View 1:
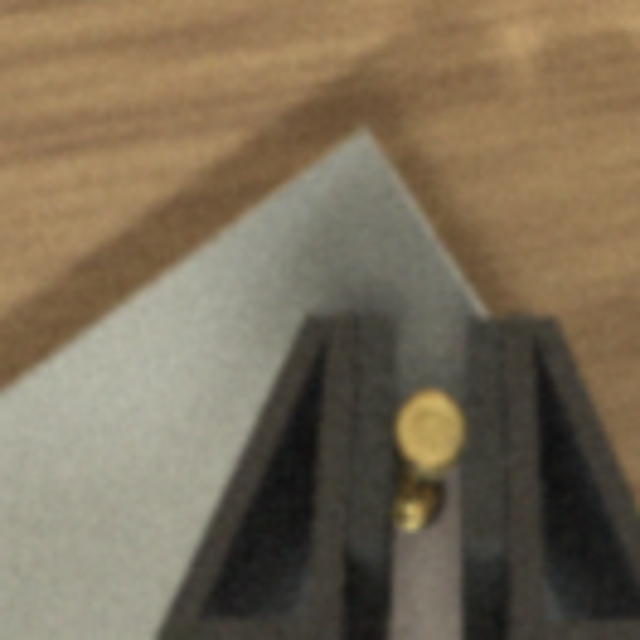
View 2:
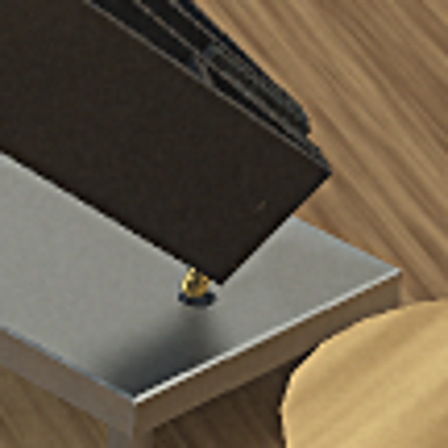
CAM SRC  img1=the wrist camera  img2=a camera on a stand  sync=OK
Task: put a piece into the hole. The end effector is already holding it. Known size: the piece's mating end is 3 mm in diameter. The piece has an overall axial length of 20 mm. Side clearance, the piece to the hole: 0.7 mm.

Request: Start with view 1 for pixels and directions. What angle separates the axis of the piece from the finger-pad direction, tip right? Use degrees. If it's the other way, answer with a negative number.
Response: -4
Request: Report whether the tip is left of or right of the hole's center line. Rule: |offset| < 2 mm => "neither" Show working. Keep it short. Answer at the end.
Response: Tip at (409, 505), hole at (416, 494)
Gap along the axis ≈ 0.6 mm
Pushed straight in, it lands at (409, 504)
Its miss has a component of 6.9 px left
Scale that way ≈ 14.27 px/mm
Offset = 6.9 / 14.27 = 0.5 mm
So: neither
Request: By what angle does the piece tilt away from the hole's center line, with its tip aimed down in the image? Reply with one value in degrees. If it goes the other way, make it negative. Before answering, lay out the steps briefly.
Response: Tip at (409, 505)
10 mm back along its center line: (419, 469)
If it were straight, that would be at (407, 526)
The difference has a component of 56.3 px up in the image
At about 17.17 px/mm, that's 56.3 / 17.17 = 3.3 mm
Its tail end leans asin(3.3 / 10) = 19° that way, so its tip points down in the image
So: 19
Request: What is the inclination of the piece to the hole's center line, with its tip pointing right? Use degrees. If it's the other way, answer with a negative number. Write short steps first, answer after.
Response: Tip at (409, 505)
10 mm back along its center line: (419, 469)
If it were straight, that would be at (407, 526)
The difference has a component of 11.4 px right
At about 15.3 px/mm, that's 11.4 / 15.3 = 0.7 mm
Its tail end leans asin(0.7 / 10) = 4° that way, so its tip points left
So: -4
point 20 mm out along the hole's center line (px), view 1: (413, 538)
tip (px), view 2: (191, 290)
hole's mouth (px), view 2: (197, 297)
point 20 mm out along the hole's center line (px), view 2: (205, 137)
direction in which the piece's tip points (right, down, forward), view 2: [-0.36, 0.86, 0.37]
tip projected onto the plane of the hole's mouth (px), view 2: (191, 295)
